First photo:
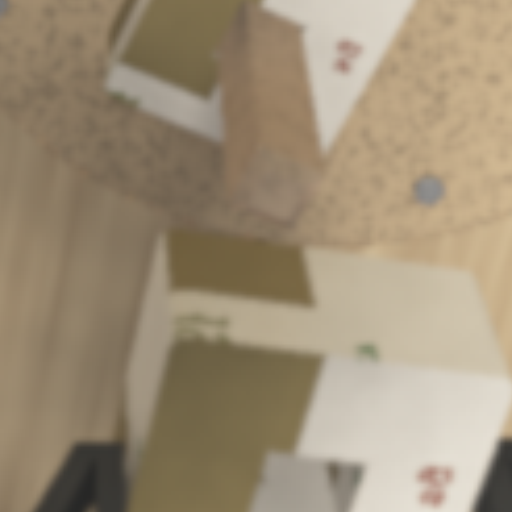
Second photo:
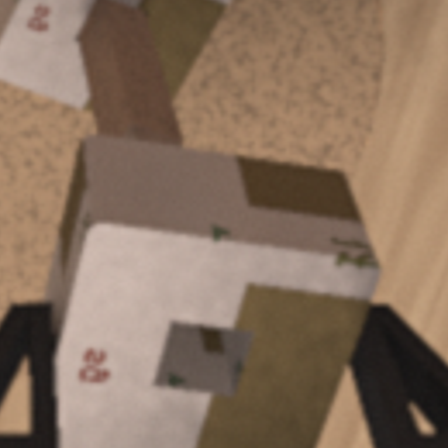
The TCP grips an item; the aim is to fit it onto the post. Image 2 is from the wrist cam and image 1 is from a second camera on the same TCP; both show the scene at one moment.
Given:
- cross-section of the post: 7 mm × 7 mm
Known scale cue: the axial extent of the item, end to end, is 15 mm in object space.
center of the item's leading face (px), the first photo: (285, 381)
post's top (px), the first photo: (277, 195)
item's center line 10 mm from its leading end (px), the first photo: (298, 455)
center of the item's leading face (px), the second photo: (184, 260)
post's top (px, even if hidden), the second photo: (146, 161)
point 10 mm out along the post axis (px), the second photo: (158, 209)
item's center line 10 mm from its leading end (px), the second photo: (196, 323)
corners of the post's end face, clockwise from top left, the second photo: (137, 140), (171, 152), (154, 182), (120, 170)
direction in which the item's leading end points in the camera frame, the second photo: [0.00, -0.50, 0.87]
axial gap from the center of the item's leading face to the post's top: 24.6 mm
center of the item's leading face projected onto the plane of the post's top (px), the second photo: (150, 133)
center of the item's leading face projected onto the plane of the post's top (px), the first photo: (270, 229)

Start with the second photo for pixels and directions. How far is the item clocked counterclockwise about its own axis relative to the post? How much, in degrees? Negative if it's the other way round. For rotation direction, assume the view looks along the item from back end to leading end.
14.2

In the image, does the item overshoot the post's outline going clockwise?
No.

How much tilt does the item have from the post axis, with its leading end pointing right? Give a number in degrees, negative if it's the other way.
2.8

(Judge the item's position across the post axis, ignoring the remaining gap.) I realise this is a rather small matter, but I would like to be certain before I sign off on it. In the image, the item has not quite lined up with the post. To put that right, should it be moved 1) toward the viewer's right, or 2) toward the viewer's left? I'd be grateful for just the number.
2

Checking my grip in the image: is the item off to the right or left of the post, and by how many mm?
Right, 1.3 mm

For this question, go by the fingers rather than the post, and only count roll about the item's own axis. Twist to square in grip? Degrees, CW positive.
-9.6°

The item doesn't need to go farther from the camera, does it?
Yes, it does.

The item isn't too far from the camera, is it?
No, it isn't.
